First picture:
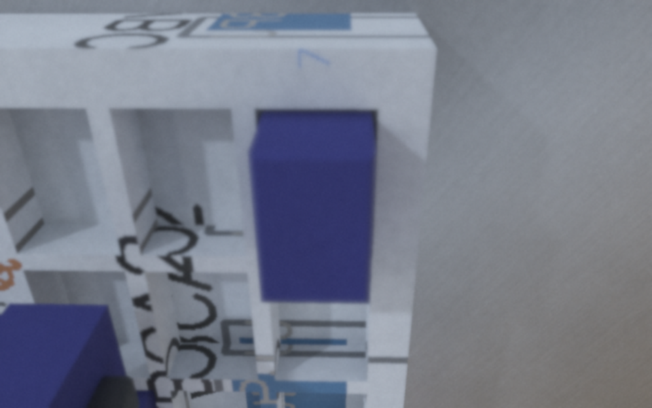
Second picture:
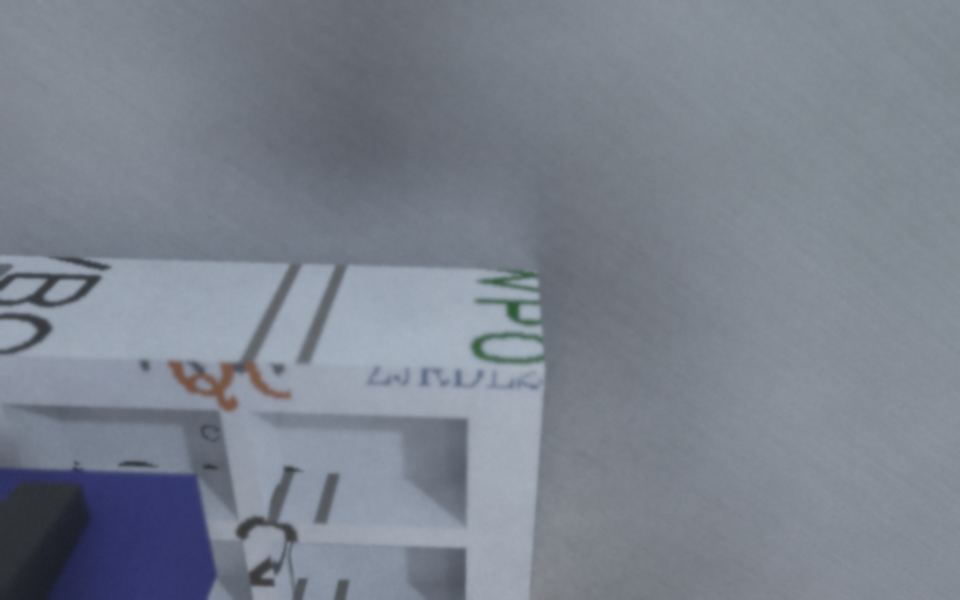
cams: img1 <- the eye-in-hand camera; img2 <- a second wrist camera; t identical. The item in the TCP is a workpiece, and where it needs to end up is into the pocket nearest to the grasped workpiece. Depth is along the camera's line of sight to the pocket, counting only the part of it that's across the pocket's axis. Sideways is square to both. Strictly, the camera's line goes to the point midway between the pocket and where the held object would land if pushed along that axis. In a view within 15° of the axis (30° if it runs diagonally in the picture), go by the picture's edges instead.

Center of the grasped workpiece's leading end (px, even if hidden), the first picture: [78, 355]
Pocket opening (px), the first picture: [90, 327]
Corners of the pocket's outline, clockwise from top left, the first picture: [22, 270], [124, 271], [150, 378], [60, 376]
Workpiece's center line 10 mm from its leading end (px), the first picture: [50, 404]
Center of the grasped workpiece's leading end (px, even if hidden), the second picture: [106, 518]
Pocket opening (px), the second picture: [125, 465]
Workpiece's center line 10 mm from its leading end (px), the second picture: [64, 589]
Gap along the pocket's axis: 7.6 mm
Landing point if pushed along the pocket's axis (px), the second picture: [133, 473]
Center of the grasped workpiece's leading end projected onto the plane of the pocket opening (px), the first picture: [96, 324]

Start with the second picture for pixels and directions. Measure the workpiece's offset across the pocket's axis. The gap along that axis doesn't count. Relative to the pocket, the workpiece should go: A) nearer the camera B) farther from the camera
A

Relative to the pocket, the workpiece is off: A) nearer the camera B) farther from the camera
B

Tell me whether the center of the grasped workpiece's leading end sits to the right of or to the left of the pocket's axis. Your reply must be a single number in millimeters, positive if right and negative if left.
1.4

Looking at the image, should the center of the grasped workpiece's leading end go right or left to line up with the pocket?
Left

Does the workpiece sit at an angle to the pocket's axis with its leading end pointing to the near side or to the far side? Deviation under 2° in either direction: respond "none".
none
